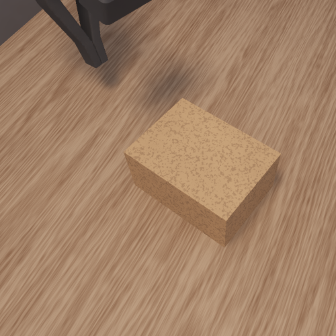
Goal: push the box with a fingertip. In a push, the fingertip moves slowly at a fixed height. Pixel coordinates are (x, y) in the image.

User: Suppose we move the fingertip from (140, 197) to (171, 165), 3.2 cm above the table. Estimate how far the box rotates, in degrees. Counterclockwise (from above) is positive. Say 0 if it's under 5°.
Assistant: -23
